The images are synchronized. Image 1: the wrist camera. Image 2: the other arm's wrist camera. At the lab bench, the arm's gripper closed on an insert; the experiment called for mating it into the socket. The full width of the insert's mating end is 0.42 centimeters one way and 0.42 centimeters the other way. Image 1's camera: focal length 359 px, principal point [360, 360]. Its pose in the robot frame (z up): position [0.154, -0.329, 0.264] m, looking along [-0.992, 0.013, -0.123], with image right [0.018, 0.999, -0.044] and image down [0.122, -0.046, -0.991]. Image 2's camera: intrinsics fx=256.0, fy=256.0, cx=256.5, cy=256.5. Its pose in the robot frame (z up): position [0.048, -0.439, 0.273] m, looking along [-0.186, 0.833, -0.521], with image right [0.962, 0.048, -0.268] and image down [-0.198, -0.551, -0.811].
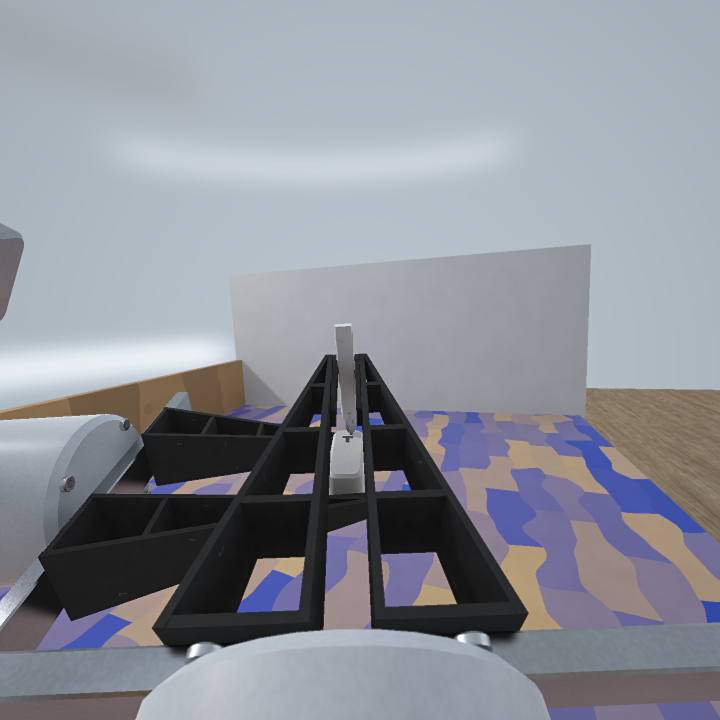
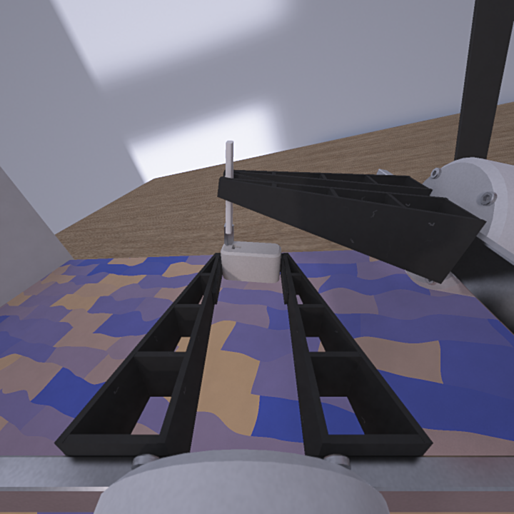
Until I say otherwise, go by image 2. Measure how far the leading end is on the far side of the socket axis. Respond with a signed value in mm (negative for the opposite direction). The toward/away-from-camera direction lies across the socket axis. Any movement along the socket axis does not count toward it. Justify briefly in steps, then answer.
Image 2: leading end at [229, 244], socket at [236, 246]
Image 1: leading end at [351, 432], socket at [347, 439]
Let g be the gap along the axis, d the offset away from image 2's camera, and s the offset to the right in image 2
s ≈ -3.6 mm
In image 2 it looks 1.2 mm out along the axis: 0.86 g + 0.5 d + 0.01 s = 1.2
In image 1 it looks 1.6 mm across the axis (right is positive): 0.99 d + 0.13 s = 1.6
Solving: g = 0.2 mm, d = 2.1 mm
So: +2.1

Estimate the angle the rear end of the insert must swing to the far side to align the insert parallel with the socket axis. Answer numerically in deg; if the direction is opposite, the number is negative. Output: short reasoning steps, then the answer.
If it were straight, the insert would be seen about 60° from end-on
It's seen about 58° from end-on
Its rear end leans 60 - 58 = 2° to the near side, so its leading end points to the far side
So: +2
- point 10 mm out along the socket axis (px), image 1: [346, 417]
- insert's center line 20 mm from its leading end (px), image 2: [229, 206]
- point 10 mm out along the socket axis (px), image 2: [235, 228]
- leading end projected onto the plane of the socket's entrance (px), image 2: [229, 245]
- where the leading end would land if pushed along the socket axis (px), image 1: [351, 433]
